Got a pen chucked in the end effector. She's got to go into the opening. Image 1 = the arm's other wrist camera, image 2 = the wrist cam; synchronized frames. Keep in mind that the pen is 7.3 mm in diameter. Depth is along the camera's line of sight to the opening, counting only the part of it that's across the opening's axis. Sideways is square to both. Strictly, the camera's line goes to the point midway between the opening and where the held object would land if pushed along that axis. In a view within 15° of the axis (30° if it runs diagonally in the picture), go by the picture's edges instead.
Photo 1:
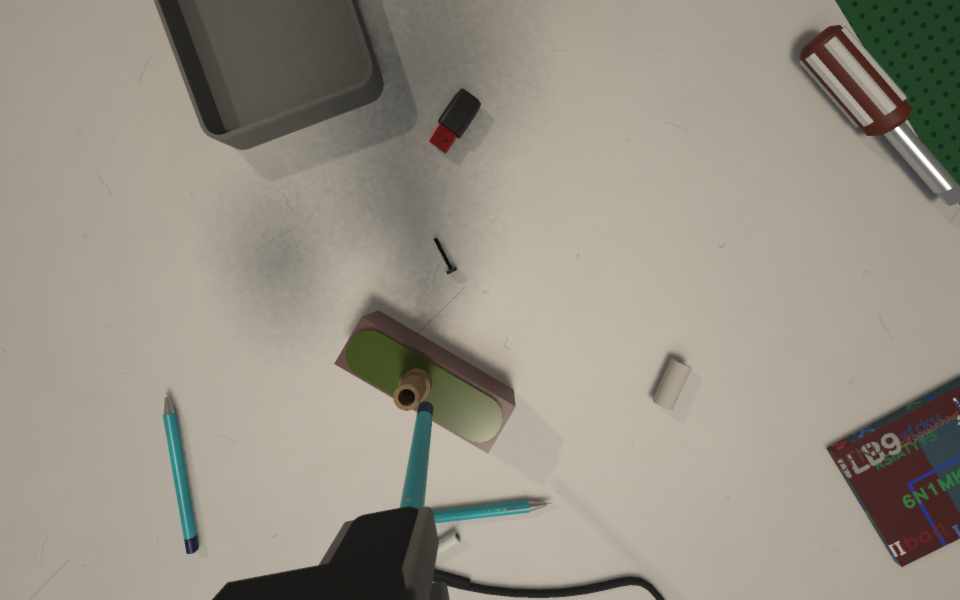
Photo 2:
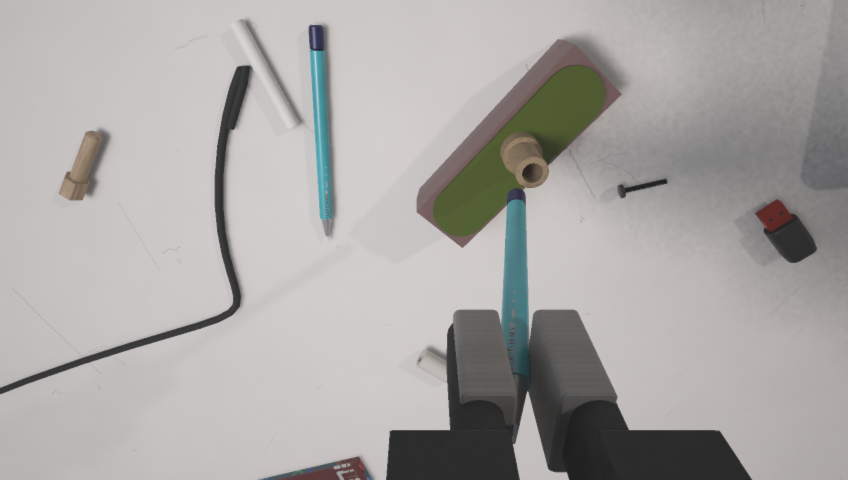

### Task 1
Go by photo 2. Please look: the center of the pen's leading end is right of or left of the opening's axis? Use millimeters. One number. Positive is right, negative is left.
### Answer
-9.4
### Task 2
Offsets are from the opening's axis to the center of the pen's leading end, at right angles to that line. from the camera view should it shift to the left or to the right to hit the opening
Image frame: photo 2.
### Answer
to the right
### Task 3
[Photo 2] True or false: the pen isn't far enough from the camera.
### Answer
False
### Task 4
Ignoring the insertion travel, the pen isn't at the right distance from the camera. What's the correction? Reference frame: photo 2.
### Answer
Bring it closer to the camera.
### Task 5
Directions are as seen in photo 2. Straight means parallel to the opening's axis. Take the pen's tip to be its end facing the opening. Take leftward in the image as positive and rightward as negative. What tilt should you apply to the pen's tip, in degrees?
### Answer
10°
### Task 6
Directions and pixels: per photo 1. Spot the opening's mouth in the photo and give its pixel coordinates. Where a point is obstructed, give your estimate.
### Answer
(406,397)
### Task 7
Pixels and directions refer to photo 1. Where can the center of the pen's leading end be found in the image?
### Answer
(425,407)
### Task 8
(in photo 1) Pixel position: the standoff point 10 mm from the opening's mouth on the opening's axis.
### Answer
(402,403)
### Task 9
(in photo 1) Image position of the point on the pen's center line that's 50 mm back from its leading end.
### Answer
(417,470)
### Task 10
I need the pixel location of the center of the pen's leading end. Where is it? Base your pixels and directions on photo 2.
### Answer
(516,195)
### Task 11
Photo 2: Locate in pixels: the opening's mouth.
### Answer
(532,173)
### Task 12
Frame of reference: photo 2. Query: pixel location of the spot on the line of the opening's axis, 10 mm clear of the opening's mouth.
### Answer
(537,182)
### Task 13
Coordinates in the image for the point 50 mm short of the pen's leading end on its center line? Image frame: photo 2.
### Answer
(515,263)
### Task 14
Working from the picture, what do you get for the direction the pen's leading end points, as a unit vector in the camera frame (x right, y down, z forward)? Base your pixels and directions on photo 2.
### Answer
[0.17, -0.51, 0.85]
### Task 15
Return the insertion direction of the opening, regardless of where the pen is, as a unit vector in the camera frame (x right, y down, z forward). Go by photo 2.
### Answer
[0.00, -0.47, 0.88]
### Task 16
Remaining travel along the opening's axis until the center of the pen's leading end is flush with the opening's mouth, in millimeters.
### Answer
2.2 mm
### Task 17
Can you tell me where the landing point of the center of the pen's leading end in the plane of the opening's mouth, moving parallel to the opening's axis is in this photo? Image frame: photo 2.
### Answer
(515,193)
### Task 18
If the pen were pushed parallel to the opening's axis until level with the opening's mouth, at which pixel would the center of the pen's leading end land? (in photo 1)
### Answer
(426,406)
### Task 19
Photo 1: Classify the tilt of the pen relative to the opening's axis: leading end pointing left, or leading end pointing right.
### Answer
Left
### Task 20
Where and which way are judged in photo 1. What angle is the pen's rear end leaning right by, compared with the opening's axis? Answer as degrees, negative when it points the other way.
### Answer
5
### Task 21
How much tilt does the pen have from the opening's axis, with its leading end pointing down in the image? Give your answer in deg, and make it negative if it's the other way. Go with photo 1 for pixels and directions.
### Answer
-9
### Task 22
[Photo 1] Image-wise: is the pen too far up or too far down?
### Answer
Too far down
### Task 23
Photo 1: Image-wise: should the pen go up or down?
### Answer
Up
